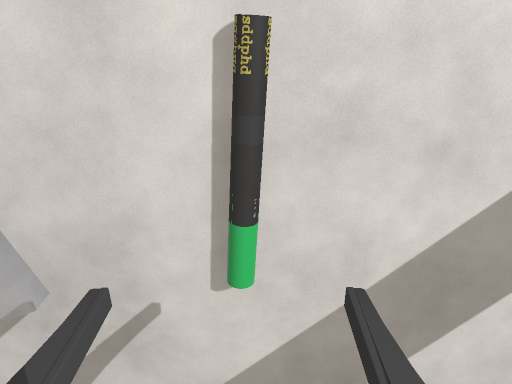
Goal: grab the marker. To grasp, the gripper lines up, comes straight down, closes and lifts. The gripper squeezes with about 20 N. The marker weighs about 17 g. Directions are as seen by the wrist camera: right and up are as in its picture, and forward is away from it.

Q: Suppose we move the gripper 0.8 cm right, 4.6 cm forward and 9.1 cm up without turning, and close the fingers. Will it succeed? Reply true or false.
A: false

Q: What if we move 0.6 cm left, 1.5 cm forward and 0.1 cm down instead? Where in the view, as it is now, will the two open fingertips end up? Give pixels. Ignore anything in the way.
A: (110, 285) and (316, 285)

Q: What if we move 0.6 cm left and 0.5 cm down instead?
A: (90, 312) and (323, 311)
